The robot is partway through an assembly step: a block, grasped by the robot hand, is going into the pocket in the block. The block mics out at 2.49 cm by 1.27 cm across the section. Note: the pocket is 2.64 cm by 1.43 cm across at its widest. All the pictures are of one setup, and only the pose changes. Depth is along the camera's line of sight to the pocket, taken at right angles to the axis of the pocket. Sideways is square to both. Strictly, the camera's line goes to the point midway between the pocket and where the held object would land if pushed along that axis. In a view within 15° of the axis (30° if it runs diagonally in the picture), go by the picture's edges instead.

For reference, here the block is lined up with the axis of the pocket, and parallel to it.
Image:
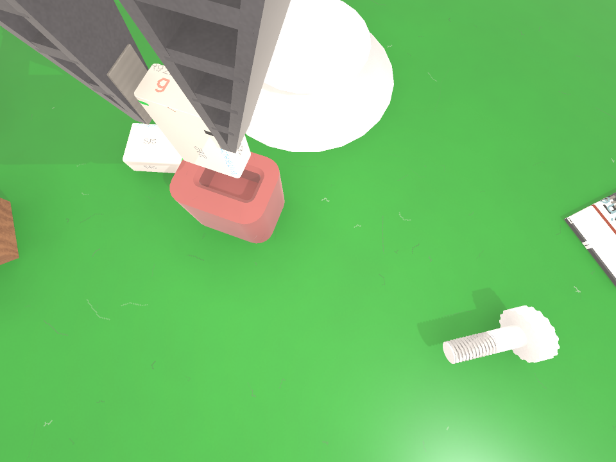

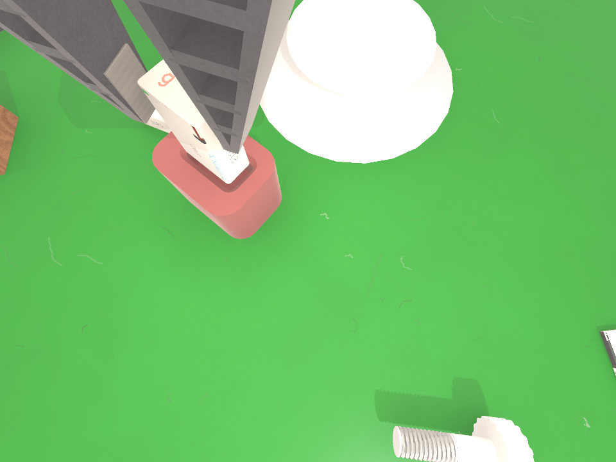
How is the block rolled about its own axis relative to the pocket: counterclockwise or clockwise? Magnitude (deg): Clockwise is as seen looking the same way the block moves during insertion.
0 deg

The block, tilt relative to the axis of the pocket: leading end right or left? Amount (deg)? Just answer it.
0 deg

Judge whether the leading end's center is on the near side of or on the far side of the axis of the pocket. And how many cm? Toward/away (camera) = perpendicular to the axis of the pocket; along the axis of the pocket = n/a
0.00 cm

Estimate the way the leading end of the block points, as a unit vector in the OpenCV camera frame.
[-0.01, 0.29, 0.96]
